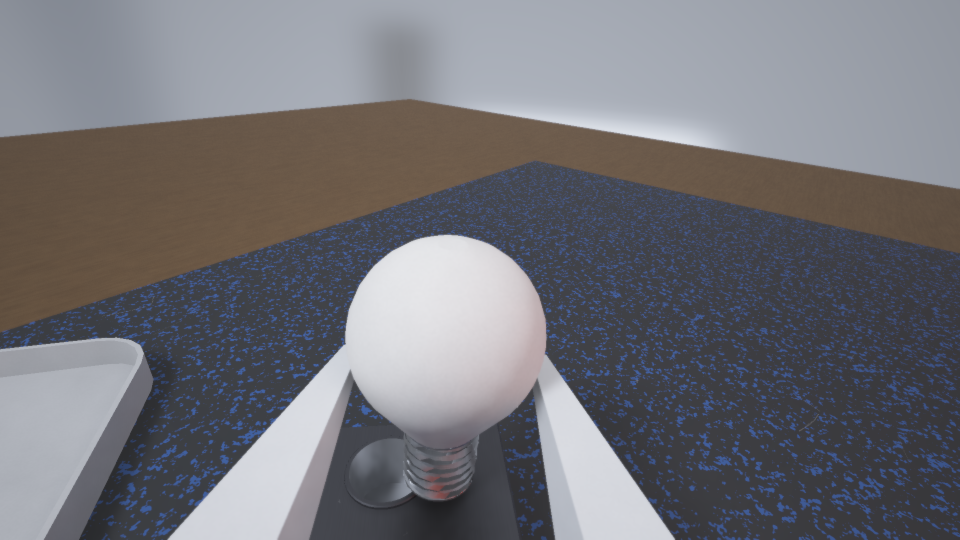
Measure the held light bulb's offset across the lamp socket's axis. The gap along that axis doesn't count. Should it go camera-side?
No.
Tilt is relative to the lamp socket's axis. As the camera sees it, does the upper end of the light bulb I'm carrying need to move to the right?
No
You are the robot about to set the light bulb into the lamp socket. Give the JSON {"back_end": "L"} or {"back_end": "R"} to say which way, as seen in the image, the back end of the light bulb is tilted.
{"back_end": "R"}
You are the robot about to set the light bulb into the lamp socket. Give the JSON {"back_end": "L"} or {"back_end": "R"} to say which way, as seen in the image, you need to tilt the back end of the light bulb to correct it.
{"back_end": "L"}
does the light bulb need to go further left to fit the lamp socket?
yes
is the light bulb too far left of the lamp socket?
no
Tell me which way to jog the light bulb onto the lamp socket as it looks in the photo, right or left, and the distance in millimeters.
Left, 18.4 millimeters
